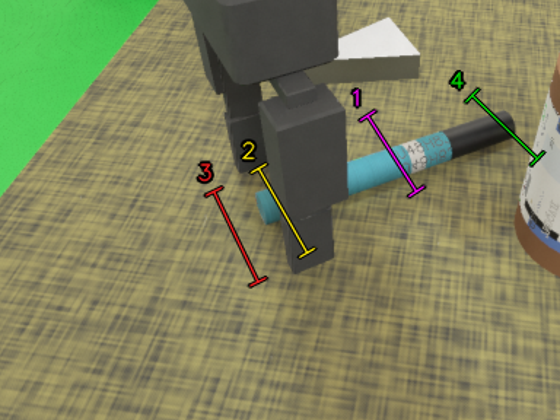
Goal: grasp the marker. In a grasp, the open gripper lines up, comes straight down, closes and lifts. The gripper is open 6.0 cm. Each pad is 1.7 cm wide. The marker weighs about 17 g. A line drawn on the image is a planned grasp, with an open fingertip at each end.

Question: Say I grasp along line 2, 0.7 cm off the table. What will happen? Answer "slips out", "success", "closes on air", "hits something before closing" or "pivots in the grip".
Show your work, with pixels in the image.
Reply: Open fingertips: (258, 168) and (307, 252)
Way in: clear.
The fingers overlap it by 0.9 cm from their tips.
Width at the pads: 1.5 cm
Once gripped, the pads press on it head-on.
Weight: about 17 g
Center of mass: (393, 163), 6.2 cm horizontally from the middle of where it's gripped
The pads can hold that.
Answer: success
